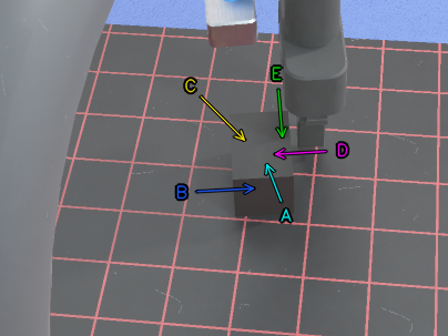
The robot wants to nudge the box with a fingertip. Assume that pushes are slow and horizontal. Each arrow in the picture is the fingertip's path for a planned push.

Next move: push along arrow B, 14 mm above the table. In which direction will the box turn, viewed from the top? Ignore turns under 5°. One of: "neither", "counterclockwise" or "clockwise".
counterclockwise
